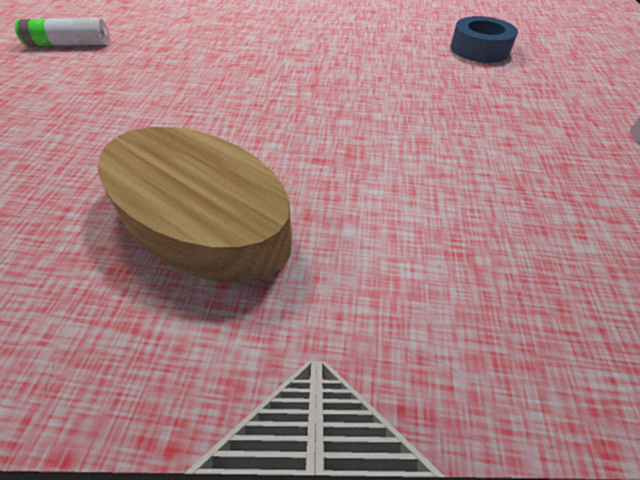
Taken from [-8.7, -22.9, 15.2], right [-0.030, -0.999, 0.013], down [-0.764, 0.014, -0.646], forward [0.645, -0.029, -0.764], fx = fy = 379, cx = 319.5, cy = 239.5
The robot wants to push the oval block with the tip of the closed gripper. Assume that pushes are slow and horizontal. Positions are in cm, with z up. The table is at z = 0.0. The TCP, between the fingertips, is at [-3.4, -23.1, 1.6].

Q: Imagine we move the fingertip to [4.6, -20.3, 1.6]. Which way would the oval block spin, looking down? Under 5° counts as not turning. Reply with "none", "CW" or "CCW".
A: CCW
